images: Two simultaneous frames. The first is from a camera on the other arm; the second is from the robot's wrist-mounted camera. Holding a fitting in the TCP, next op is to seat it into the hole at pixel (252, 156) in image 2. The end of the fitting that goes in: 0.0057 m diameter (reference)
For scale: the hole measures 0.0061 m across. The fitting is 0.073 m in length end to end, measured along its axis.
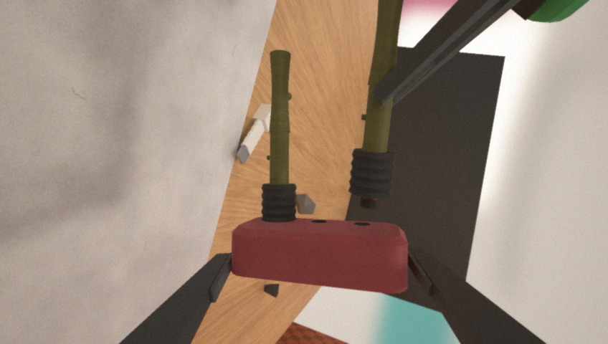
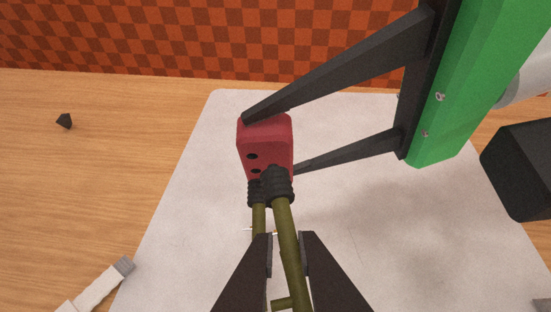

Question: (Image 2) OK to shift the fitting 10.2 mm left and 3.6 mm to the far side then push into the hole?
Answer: Not yet. Swing the fitting's rear end 8 degrees left and 7 degrees to the far side, pivoting on its tip. Then make that move, and guide it straight in.
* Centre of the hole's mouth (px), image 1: (362, 223)
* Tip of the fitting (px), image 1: (368, 206)
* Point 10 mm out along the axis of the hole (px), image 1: (362, 197)
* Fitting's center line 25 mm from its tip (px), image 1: (376, 132)
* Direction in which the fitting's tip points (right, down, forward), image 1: [-0.07, 0.99, 0.15]
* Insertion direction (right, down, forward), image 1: [-0.01, 1.00, -0.02]
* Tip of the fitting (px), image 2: (272, 166)
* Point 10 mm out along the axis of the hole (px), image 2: (251, 173)
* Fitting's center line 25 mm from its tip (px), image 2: (282, 214)
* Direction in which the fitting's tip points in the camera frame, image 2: [-0.18, -0.76, 0.62]
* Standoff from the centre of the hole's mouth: 8.1 mm
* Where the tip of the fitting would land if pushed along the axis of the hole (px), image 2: (272, 152)
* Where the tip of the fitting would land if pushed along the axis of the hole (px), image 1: (368, 230)
